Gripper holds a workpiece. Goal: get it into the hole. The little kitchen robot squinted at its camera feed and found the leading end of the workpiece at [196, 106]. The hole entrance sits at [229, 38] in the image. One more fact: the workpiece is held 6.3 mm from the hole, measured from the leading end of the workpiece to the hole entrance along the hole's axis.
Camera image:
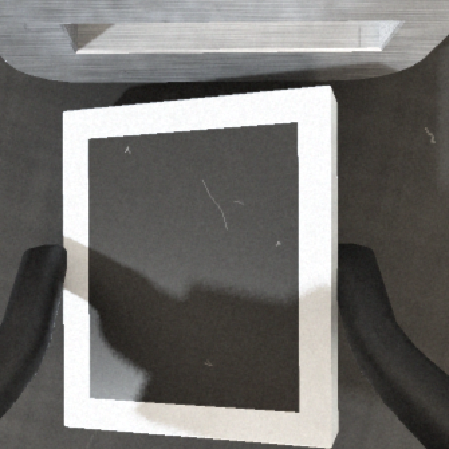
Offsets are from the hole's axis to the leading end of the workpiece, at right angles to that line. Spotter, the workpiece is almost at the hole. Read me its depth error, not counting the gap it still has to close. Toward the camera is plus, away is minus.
-12.9 mm

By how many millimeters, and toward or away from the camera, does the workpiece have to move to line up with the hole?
12.9 mm toward the camera.

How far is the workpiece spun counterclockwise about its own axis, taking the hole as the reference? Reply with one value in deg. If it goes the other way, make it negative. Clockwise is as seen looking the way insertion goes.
18.1

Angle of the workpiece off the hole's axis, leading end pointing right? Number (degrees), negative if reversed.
0.0

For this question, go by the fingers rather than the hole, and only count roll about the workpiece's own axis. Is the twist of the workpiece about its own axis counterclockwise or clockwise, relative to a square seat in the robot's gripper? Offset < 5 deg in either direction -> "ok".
Counterclockwise
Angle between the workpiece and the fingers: 48.2 deg
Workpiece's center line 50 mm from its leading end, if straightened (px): [197, 410]
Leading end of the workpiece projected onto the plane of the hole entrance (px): [196, 67]
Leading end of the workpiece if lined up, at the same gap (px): [230, 82]
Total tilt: 0.0 deg
